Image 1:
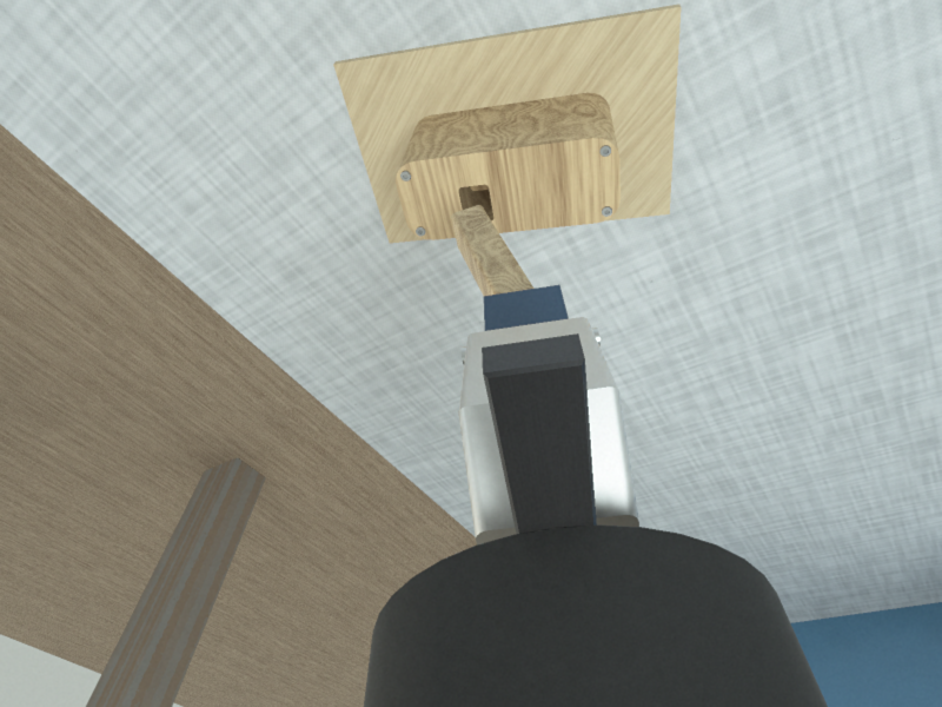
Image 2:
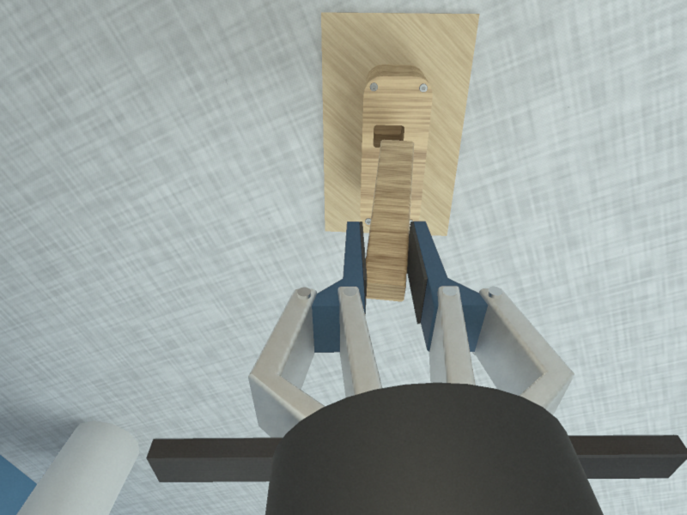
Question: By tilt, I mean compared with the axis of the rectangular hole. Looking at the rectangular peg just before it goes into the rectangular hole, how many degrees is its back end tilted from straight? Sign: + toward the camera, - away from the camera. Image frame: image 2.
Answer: -21°
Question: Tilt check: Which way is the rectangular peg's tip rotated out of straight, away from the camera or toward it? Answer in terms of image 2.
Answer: The tip is rotated 21° toward the camera.
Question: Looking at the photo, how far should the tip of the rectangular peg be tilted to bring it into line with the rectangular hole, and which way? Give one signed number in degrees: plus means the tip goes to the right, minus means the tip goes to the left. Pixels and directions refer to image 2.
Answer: -7°
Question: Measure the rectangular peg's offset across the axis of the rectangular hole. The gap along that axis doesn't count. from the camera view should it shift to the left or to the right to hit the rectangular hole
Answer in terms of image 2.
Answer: to the left
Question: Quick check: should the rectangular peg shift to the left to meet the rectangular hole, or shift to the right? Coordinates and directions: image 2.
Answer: It should shift to the left.
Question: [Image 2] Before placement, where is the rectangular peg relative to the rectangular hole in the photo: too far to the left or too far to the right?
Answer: It's too far to the right.
